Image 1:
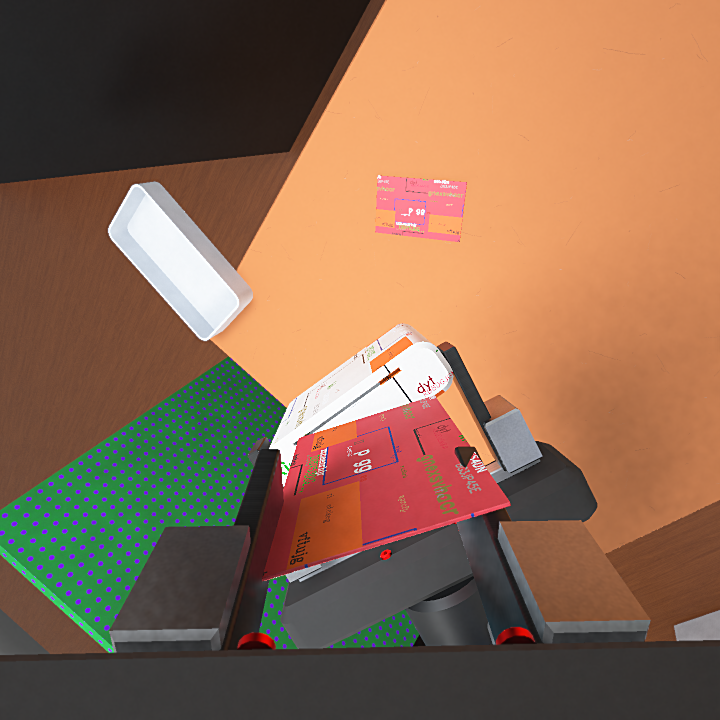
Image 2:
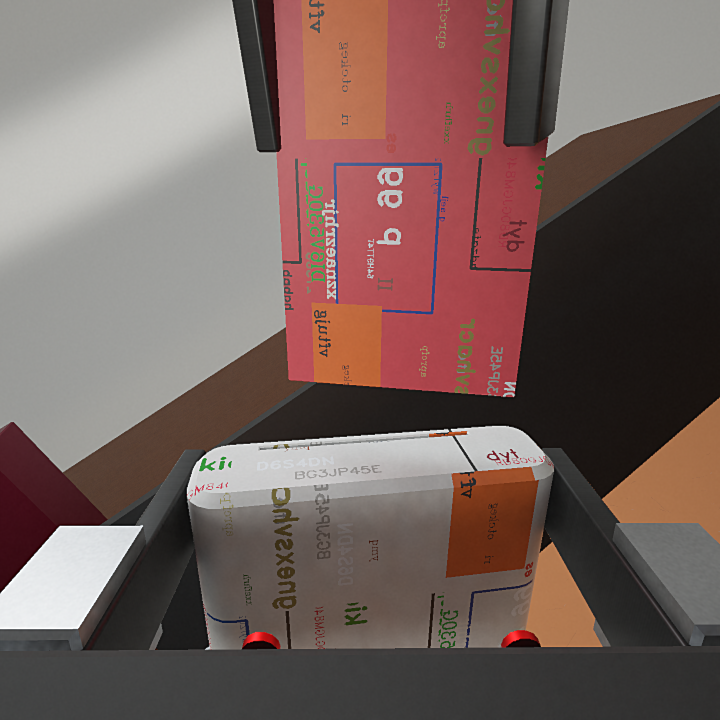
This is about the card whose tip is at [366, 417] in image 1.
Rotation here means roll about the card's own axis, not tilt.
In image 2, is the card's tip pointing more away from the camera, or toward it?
away
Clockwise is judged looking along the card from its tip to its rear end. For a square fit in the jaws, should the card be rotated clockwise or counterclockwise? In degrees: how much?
counterclockwise, 17°
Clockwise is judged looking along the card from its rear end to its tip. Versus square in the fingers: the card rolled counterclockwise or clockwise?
counterclockwise
